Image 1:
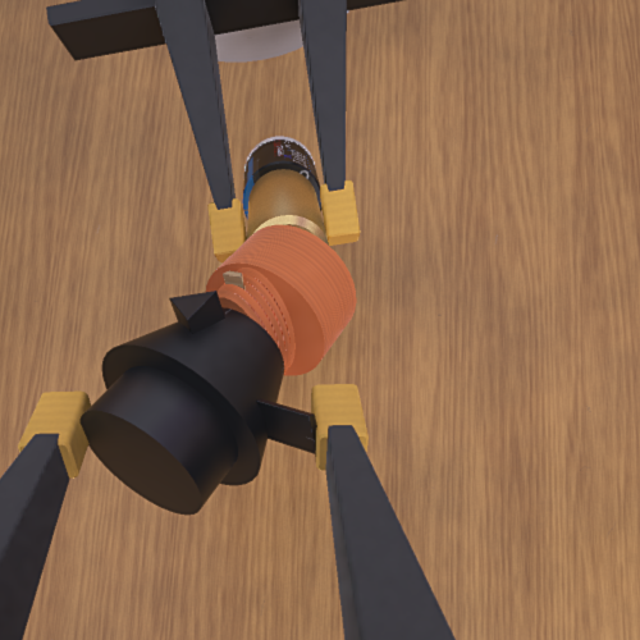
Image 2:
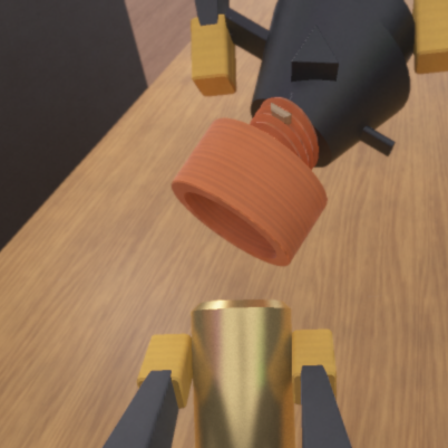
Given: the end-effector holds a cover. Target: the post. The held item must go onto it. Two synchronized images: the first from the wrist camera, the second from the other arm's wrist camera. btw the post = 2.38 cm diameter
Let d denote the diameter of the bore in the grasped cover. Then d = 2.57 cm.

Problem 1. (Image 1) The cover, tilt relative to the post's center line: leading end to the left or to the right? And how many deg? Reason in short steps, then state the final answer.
Leading end at [297, 282]
50 mm back along its center line: [180, 418]
If it were straight, that would be at [312, 401]
The difference has a component of 138.5 px to the left
At about 5.11 px/mm, that's 138.5 / 5.11 = 27.1 mm
Its back end leans asin(27.1 / 50) = 33° that way, so its leading end points to the right
=> Right, 33°
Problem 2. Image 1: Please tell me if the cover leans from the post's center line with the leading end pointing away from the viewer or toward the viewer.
Toward
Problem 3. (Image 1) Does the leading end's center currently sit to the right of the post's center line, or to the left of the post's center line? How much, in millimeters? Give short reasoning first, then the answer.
Leading end at [297, 282], post at [288, 258]
Gap along the axis ≈ 17.9 mm
Pushed straight on, it lands at [294, 254]
Its miss has a component of 6.4 px to the right
Scale that way ≈ 3.58 px/mm
Offset = 6.4 / 3.58 = 1.8 mm
=> Right, 1.8 mm
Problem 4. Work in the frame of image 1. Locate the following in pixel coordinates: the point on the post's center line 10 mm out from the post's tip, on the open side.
[289, 274]
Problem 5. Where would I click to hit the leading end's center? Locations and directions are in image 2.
[230, 227]
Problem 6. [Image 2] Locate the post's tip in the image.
[241, 302]
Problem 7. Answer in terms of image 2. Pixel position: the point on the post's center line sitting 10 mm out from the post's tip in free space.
[239, 261]
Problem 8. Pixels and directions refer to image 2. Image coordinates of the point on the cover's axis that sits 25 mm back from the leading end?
[285, 142]
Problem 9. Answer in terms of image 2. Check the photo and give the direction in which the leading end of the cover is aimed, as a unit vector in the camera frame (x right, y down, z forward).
[-0.52, 0.84, -0.12]
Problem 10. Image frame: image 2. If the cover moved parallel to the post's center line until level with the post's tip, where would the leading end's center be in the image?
[233, 302]
